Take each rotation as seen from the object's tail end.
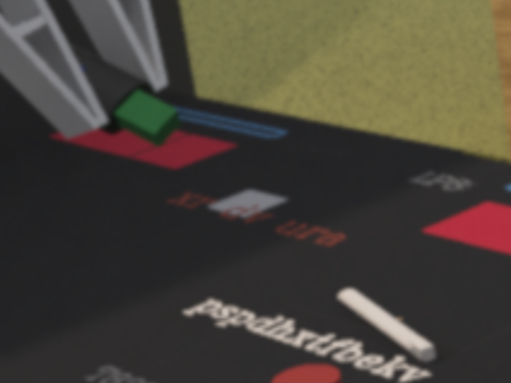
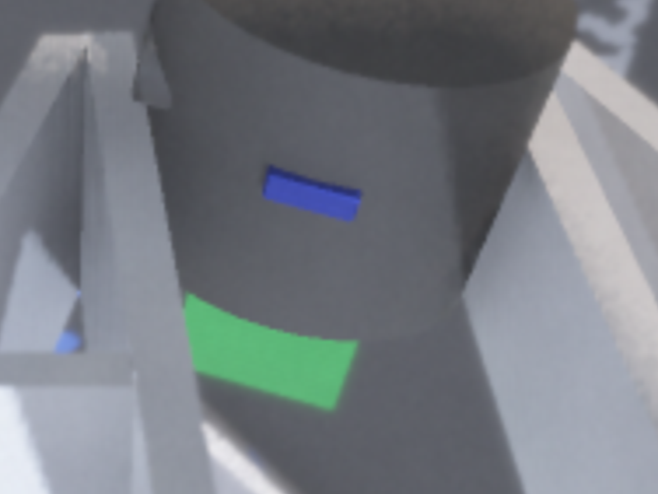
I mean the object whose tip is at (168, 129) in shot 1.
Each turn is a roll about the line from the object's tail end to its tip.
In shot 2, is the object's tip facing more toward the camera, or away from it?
away
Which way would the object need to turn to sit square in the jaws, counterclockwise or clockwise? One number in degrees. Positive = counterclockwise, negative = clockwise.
17
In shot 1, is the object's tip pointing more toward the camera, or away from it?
toward
